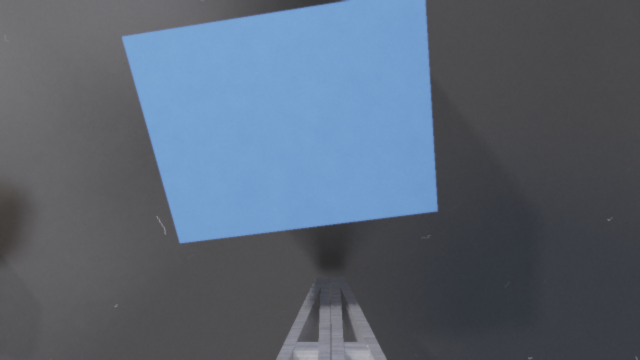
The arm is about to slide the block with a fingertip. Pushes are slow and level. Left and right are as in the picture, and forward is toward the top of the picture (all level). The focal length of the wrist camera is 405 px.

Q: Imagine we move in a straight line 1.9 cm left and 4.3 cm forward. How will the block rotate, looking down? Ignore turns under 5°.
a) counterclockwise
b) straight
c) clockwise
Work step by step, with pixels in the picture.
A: The push goes from (330, 288) to (260, 148).
In the picture, it goes mostly up.
The center of mass is at (299, 107). Projected to the push's height, it's at (303, 98).
The push's line passes left of the center of mass.
Pushing up, left of the center of mass, turns it clockwise.
Answer: c

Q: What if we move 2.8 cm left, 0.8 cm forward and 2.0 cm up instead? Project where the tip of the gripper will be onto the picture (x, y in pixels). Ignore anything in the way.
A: (216, 304)
